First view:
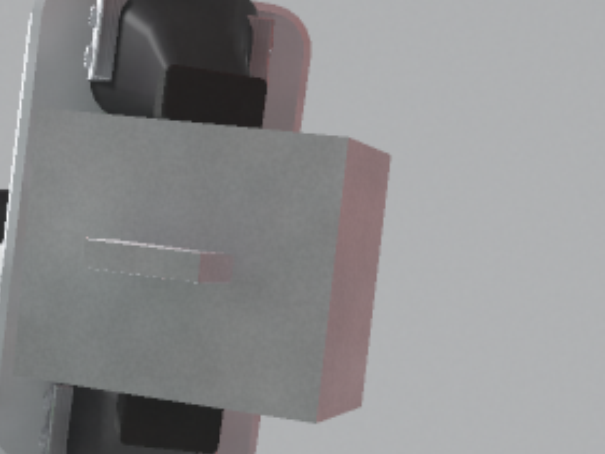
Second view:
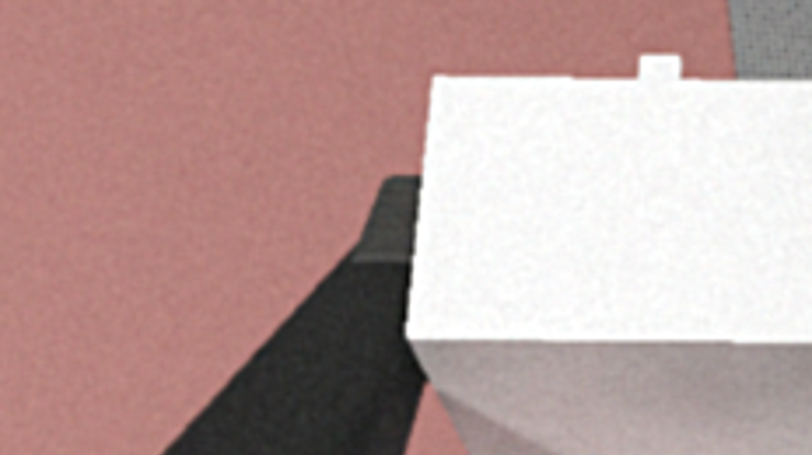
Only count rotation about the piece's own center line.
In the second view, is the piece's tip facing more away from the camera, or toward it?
Away
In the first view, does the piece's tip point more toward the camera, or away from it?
Toward
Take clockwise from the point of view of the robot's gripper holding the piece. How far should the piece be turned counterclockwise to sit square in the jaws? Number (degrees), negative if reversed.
2
